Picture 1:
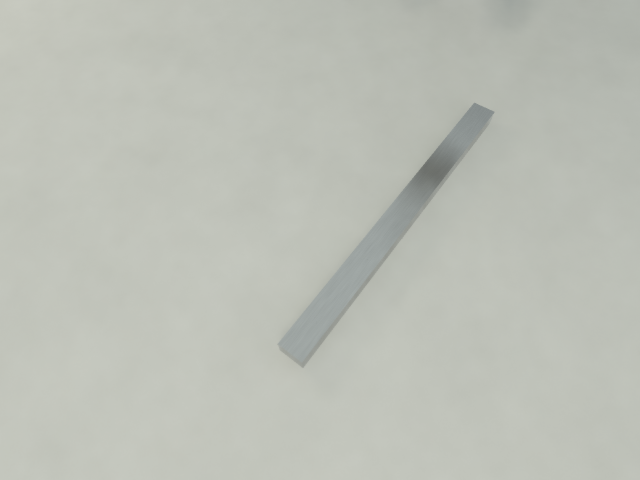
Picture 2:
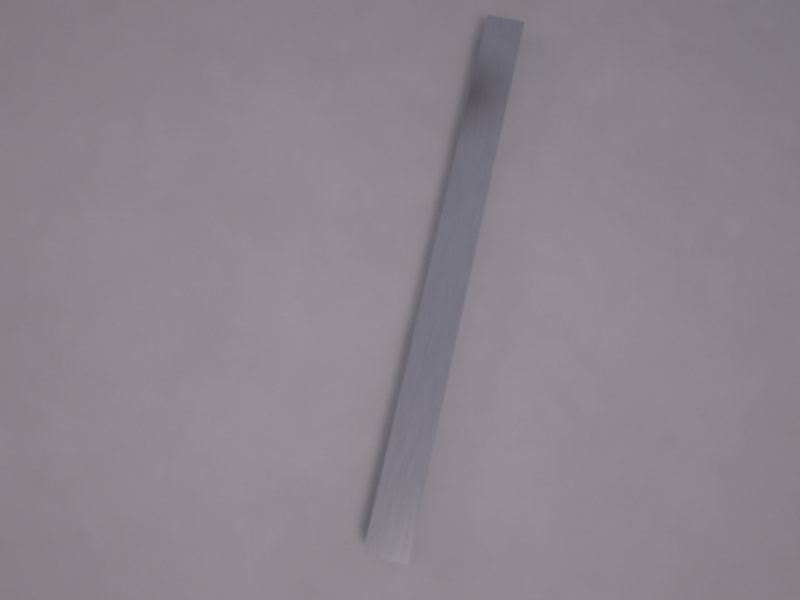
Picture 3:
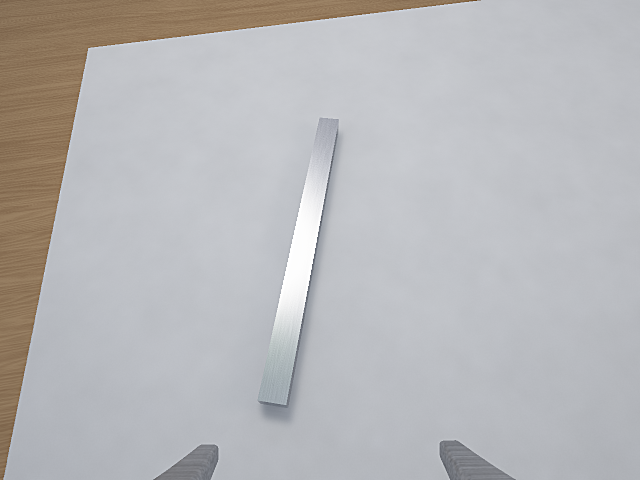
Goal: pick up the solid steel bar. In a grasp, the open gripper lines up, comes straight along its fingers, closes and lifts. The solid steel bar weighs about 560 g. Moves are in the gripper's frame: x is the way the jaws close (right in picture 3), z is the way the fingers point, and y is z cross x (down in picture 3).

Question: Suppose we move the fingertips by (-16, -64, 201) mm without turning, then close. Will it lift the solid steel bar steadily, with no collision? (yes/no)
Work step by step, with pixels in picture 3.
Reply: Open fingertips: (258, 234) and (349, 232)
Their height above the table: 9 mm
Way in: clear.
The fingers overlap it by 9 mm from their tips.
Width at the pads: 20 mm
Once gripped, the pads press on it about 10° from head-on.
Weight: about 560 g
Center of mass: (306, 236)
The pads can hold that.
Answer: yes

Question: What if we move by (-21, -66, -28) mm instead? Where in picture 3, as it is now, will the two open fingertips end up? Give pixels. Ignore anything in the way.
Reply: (100, 278) and (388, 272)

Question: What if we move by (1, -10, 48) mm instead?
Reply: (246, 370) and (411, 367)

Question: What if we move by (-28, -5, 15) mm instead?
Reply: (155, 418) and (353, 414)

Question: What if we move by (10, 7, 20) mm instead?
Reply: (256, 440) and (449, 436)
